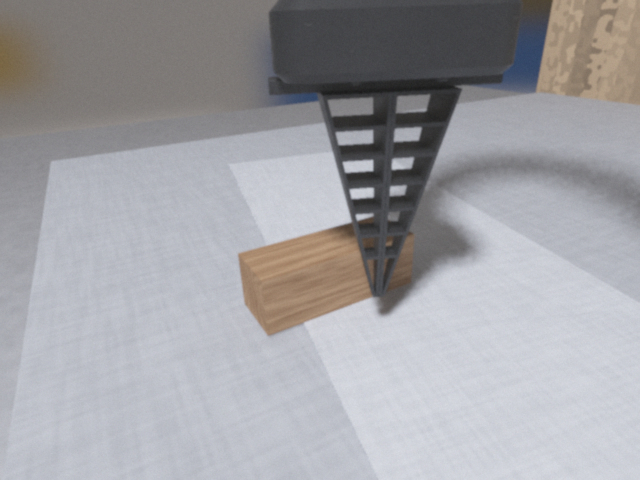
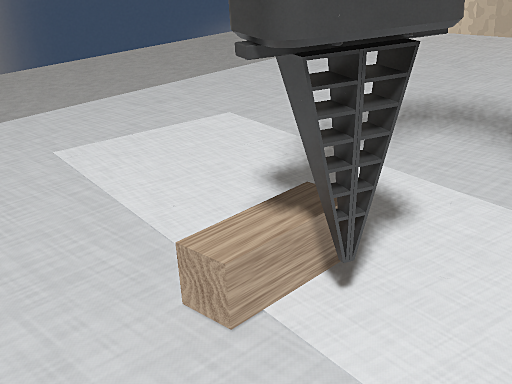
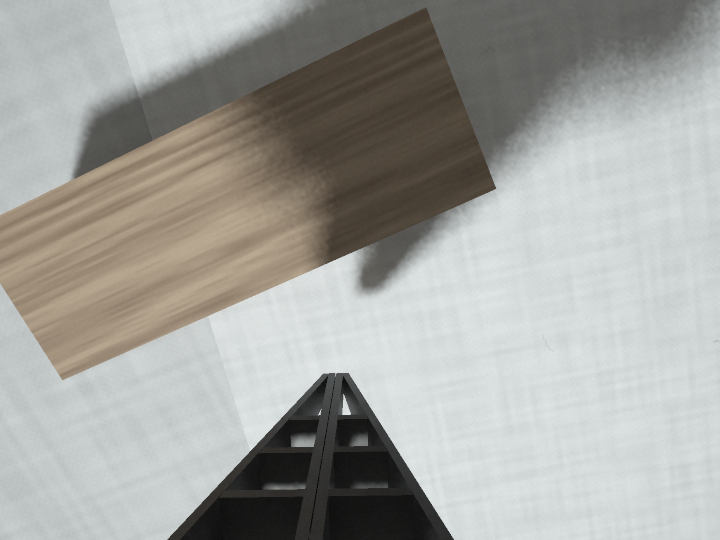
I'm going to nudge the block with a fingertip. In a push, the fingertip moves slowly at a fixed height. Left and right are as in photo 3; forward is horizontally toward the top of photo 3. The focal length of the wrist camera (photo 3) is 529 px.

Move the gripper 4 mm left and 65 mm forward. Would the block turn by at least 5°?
Yes
